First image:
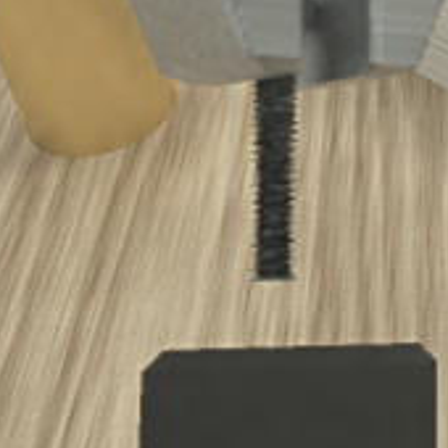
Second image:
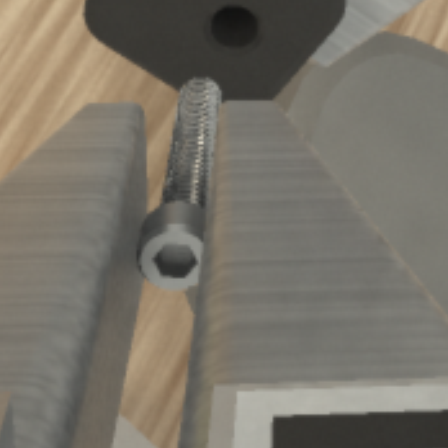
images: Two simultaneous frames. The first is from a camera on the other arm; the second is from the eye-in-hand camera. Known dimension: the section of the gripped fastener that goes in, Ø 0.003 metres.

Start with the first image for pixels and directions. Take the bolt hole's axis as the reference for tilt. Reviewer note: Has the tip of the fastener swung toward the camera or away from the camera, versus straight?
The tip has swung 4° away from the camera.
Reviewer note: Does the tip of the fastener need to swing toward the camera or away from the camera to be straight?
The tip needs to swing 4° toward the camera.
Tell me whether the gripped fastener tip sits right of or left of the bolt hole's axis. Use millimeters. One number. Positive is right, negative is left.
0.3
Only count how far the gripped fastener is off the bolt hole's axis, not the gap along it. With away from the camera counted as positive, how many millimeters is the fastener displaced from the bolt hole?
3.5 mm
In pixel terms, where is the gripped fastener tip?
[272, 281]
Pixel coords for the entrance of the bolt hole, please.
[266, 347]
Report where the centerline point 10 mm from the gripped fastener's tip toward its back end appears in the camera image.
[274, 117]
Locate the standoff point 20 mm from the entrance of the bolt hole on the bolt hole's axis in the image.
[274, 11]
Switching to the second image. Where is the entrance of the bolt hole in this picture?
[233, 30]
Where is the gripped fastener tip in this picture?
[200, 94]
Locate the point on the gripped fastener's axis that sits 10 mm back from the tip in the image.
[187, 180]
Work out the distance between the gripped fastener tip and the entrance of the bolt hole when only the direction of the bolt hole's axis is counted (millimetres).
3.9
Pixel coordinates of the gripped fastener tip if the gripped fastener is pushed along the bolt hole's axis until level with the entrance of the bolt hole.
[207, 63]
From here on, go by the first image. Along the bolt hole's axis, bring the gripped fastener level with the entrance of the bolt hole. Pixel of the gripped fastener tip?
[271, 346]
